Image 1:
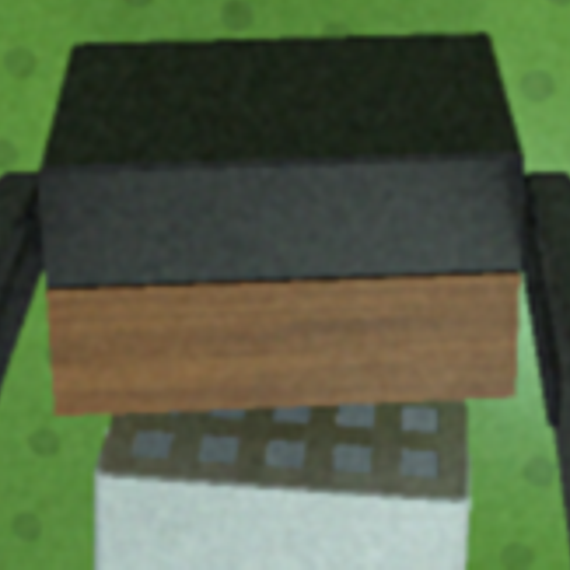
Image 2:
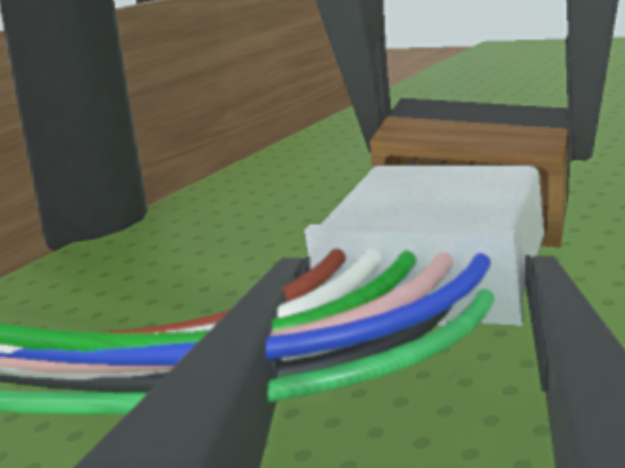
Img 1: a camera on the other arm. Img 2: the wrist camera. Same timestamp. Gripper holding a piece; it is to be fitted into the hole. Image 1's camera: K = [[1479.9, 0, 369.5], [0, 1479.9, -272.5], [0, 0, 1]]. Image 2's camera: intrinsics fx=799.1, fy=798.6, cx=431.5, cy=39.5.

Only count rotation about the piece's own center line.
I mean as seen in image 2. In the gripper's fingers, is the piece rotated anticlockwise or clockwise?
Anticlockwise
